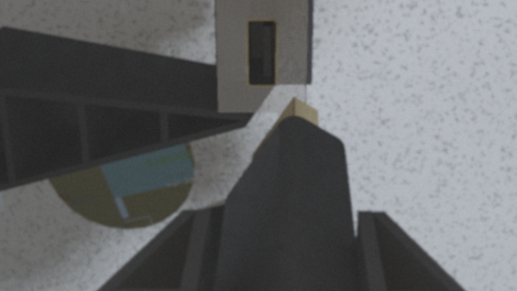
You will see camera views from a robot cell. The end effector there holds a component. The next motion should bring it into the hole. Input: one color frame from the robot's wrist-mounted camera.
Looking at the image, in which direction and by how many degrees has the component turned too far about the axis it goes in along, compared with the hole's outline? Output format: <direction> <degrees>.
clockwise 32

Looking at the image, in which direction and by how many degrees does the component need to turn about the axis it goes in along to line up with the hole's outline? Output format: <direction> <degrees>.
counterclockwise 32

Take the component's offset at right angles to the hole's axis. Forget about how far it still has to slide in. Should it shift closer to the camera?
Yes

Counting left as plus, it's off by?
-4.2 mm

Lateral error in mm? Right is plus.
4.2 mm

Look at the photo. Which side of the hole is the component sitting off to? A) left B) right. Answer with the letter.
B
